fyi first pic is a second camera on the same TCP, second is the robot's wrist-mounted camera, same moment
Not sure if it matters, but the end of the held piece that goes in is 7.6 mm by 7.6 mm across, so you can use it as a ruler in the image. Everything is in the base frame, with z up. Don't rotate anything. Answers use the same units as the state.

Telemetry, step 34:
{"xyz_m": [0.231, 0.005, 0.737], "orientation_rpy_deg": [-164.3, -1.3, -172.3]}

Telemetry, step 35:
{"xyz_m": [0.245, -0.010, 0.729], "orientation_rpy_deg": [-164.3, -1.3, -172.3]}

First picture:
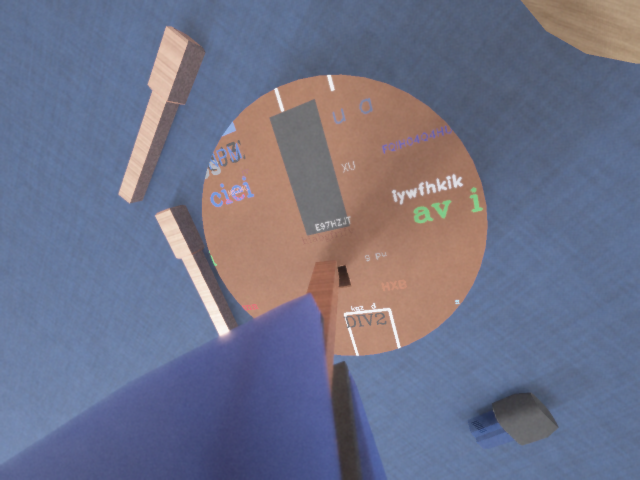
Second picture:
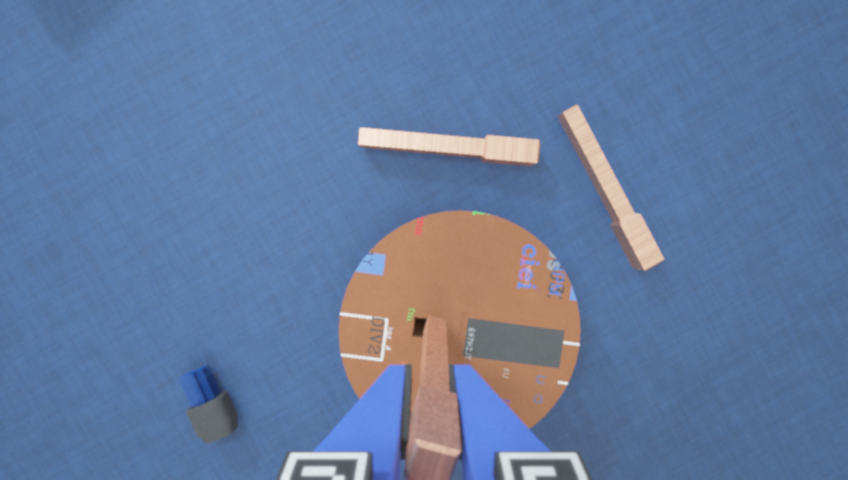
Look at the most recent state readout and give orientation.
[-164.3, -1.3, -172.3]
